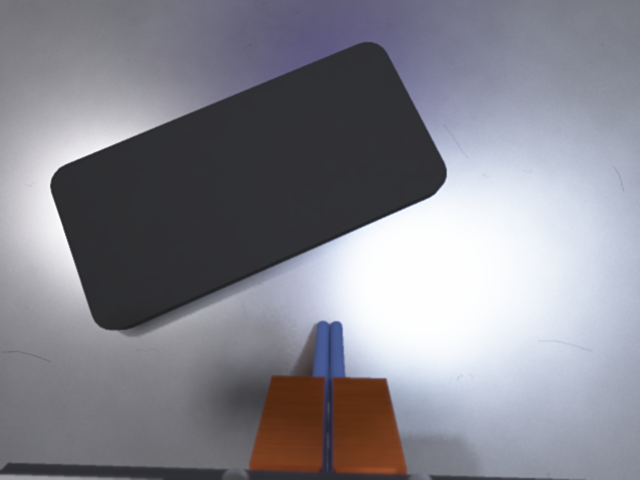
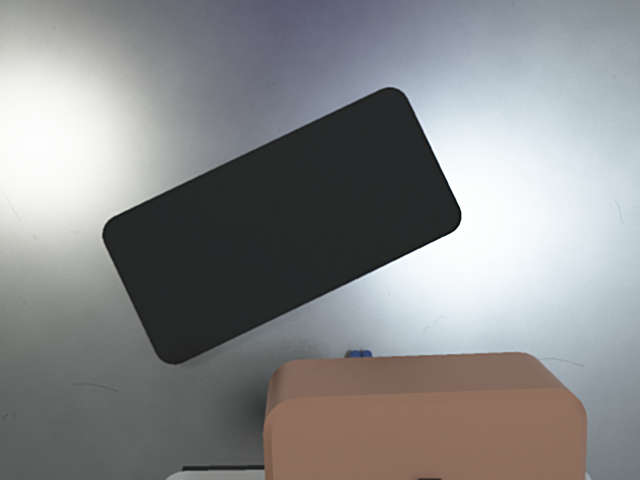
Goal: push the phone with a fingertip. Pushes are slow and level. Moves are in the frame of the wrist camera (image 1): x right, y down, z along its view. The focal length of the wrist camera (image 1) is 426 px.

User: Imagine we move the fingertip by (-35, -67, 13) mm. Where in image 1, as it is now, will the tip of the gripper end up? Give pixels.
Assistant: (243, 167)

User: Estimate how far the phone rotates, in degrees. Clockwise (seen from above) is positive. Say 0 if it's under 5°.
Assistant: 0
